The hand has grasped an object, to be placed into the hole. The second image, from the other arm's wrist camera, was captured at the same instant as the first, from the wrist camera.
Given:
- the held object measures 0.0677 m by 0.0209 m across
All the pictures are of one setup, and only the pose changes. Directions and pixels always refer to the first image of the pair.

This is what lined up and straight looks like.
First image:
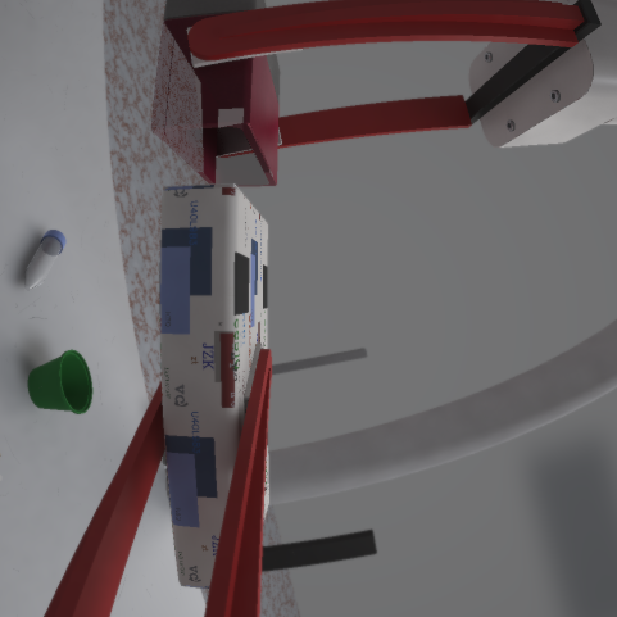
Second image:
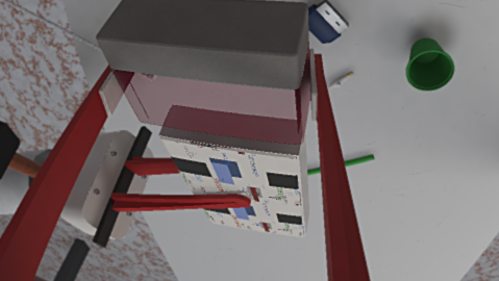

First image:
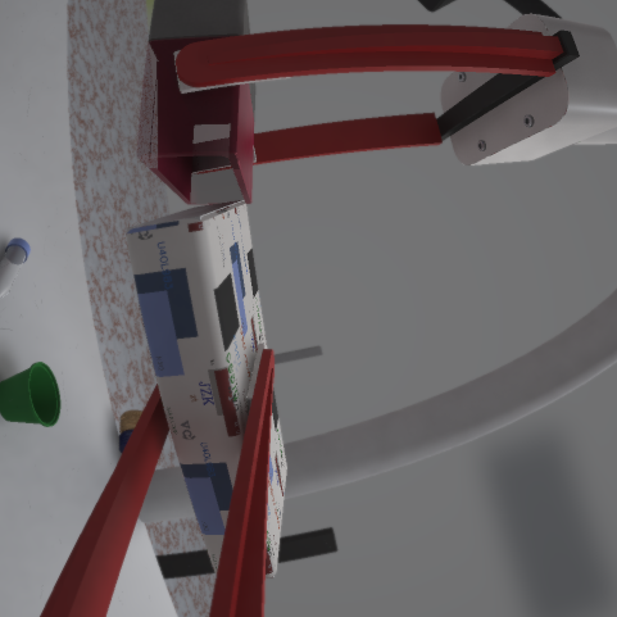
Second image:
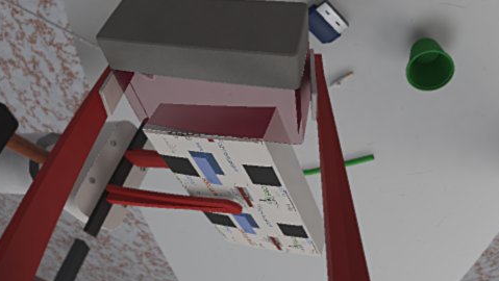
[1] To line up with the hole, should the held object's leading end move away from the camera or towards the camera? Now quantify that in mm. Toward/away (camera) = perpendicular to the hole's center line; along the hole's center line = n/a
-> 12 mm away

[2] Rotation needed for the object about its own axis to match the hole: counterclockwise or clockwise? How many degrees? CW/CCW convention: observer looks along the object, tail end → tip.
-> 6 degrees clockwise

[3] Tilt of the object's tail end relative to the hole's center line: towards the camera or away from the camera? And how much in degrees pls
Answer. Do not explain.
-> 12 degrees away

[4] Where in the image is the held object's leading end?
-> (196, 210)

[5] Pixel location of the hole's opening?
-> (205, 184)

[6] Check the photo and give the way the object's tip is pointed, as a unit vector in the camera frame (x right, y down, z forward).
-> [-0.11, -0.94, -0.31]

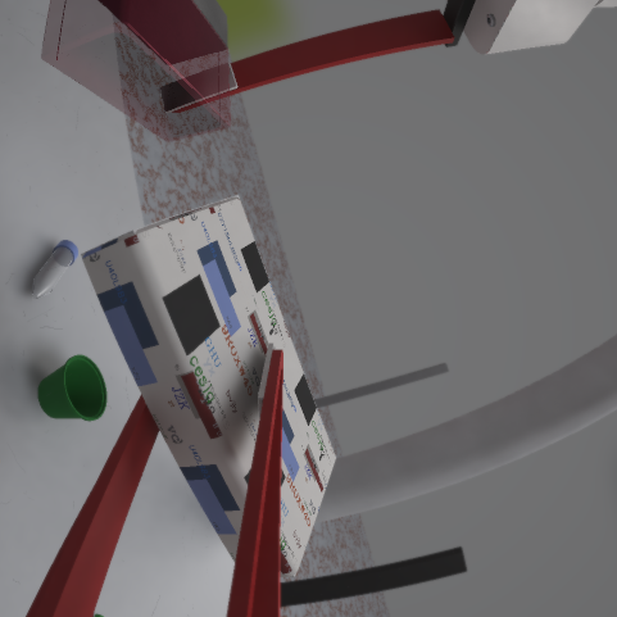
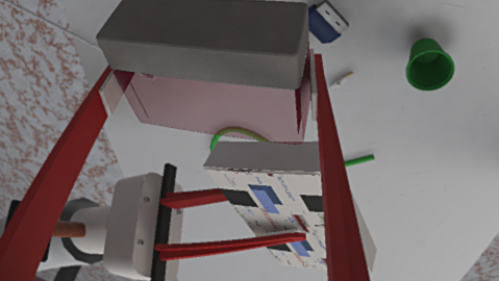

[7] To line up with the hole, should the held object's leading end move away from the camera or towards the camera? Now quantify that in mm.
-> 12 mm towards

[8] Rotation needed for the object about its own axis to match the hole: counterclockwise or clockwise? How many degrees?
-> 7 degrees clockwise

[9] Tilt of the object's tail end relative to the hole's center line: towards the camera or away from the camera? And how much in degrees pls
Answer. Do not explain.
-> 12 degrees away

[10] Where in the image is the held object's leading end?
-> (170, 218)

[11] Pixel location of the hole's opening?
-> (149, 95)

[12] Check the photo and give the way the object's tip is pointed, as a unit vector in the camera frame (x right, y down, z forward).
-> [-0.32, -0.90, -0.29]

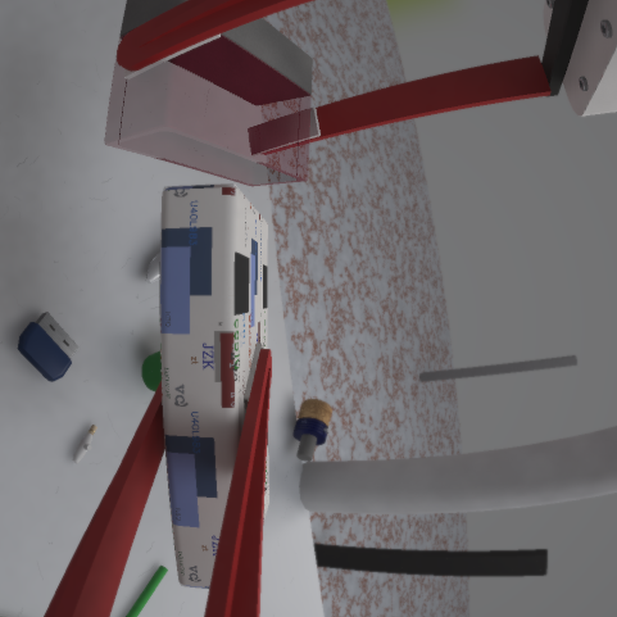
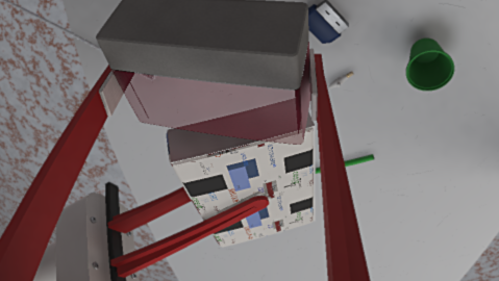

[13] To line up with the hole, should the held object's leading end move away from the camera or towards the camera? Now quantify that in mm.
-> 3 mm towards

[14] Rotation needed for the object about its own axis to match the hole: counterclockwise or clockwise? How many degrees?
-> 27 degrees counterclockwise

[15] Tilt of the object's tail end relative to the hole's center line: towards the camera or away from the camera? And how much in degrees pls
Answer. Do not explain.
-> 1 degree towards

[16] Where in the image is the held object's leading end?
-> (224, 207)

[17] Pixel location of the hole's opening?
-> (218, 162)

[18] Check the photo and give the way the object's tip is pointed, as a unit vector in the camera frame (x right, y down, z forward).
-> [0.01, -1.00, -0.06]

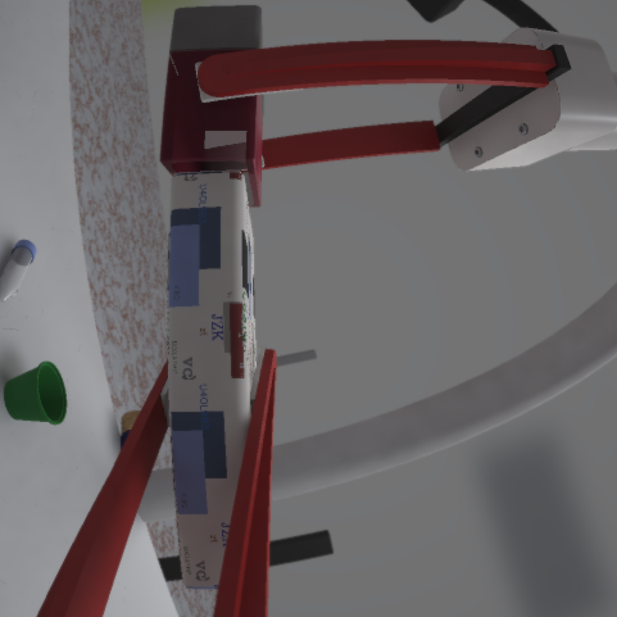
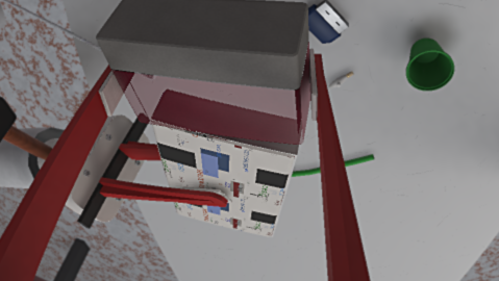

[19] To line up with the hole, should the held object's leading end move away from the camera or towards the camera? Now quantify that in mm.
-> 0 mm

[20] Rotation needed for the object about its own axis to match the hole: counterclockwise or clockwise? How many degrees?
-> 0 degrees

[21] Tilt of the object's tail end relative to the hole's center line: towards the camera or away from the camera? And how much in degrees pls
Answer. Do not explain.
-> 11 degrees towards

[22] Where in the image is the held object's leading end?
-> (219, 212)

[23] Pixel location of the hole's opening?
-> (219, 188)

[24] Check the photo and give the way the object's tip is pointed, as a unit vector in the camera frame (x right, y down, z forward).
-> [-0.04, -0.99, 0.12]

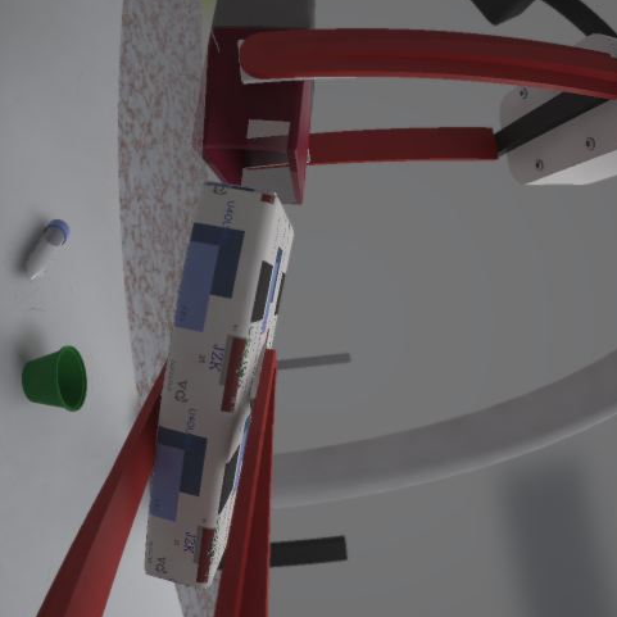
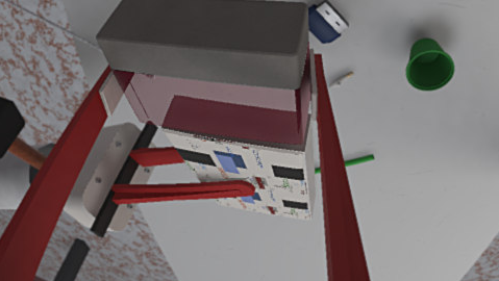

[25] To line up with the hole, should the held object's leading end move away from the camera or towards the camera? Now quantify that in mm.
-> 3 mm towards

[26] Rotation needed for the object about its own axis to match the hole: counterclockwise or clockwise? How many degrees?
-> 2 degrees clockwise

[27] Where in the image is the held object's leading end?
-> (256, 209)

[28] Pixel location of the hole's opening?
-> (258, 181)

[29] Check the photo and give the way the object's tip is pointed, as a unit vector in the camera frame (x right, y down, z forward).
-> [0.20, -0.98, -0.06]
